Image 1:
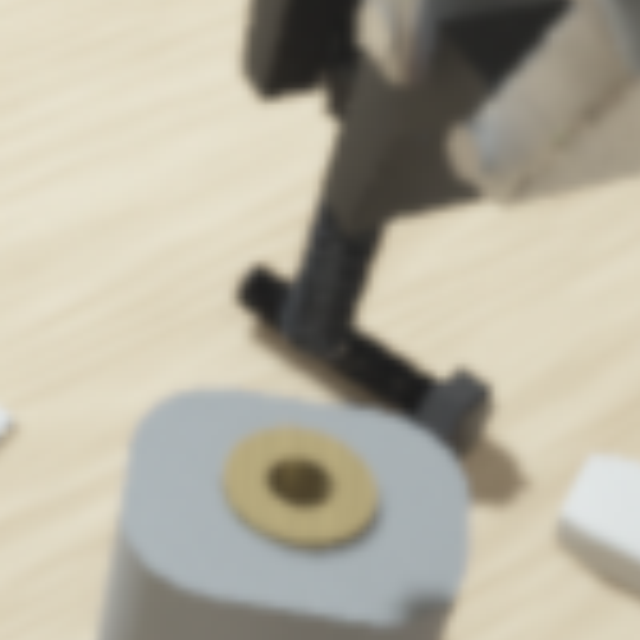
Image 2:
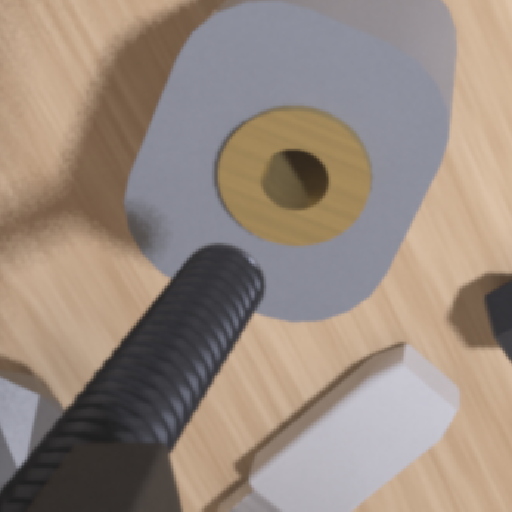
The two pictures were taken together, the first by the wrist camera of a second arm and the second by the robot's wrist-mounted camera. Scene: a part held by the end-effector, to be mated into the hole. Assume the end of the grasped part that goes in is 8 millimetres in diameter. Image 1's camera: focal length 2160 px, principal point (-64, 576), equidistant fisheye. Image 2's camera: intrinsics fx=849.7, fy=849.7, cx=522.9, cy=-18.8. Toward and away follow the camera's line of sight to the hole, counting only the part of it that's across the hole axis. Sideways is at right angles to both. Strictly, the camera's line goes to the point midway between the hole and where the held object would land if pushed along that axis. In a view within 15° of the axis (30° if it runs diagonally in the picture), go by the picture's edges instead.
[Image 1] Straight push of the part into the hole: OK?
No. Swing the part's back end 3 deg left and 6 deg to the far side, pivoting on its leading end. Move the part 3 mm right and 2 mm to the far side. Then push it straight in.
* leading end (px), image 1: (315, 332)
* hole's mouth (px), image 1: (300, 482)
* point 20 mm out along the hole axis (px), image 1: (333, 358)
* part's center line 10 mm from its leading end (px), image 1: (334, 270)
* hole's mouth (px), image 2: (294, 179)
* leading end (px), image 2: (225, 279)
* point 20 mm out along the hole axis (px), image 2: (250, 278)
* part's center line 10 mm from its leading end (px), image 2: (174, 352)
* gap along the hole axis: 25 mm
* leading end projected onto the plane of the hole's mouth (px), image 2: (287, 153)
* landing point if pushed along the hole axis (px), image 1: (275, 491)
